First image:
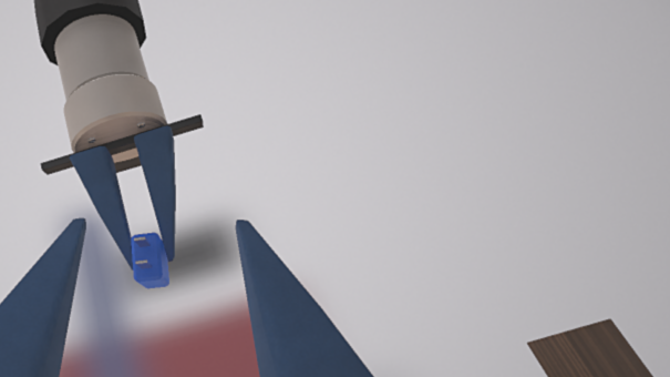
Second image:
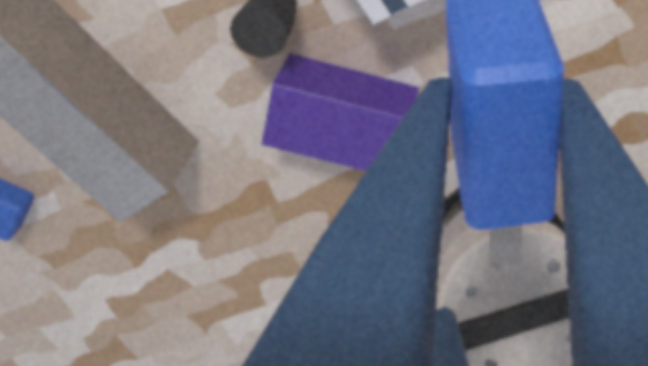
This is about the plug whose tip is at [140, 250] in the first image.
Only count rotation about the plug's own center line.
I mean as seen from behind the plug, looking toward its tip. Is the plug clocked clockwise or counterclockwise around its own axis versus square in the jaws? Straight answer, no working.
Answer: counterclockwise
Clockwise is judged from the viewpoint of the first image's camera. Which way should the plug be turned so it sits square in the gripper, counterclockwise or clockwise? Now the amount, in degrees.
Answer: counterclockwise, 10°
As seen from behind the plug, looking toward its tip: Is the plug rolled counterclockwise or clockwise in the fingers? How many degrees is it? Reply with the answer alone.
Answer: counterclockwise, 10°
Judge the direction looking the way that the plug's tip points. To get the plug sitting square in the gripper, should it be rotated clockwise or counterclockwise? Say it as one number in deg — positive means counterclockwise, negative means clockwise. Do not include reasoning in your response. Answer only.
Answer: -10
